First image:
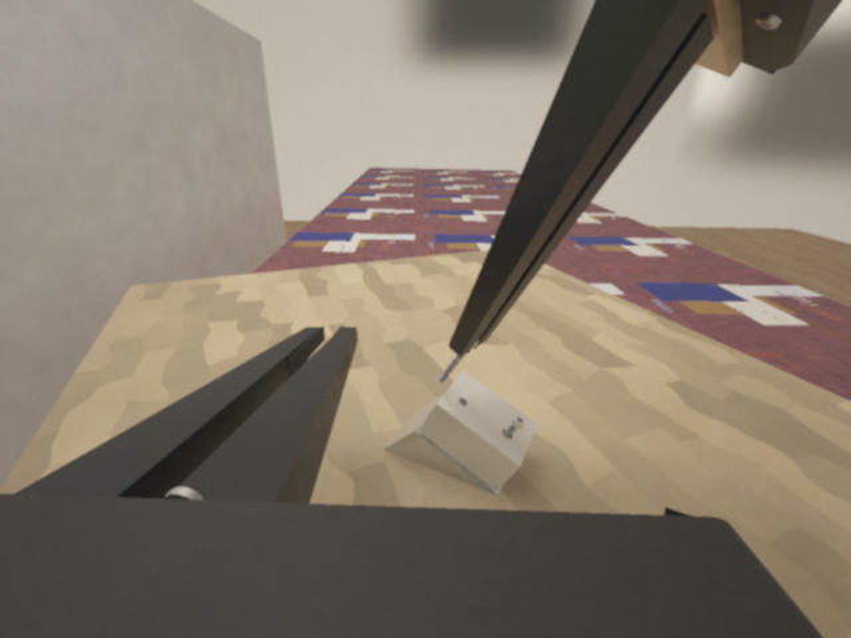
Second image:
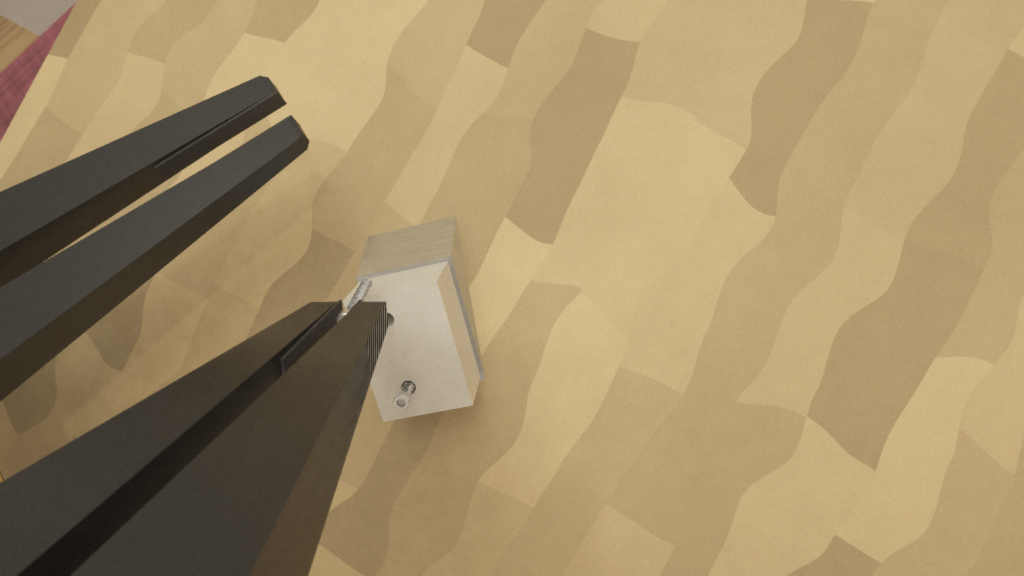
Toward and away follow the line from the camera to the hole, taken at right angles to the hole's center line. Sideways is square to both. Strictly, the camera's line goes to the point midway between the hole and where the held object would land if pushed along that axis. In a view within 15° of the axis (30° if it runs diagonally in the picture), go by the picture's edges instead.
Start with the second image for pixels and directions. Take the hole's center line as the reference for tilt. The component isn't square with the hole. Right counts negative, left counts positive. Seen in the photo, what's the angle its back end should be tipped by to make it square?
3.9°
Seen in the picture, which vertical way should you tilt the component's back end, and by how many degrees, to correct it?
Up, 3.8°
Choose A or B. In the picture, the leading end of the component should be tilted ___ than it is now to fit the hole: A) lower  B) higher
A
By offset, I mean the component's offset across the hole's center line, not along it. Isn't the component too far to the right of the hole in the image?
No
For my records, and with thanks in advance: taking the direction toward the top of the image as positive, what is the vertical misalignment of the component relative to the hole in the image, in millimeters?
+11.3 mm
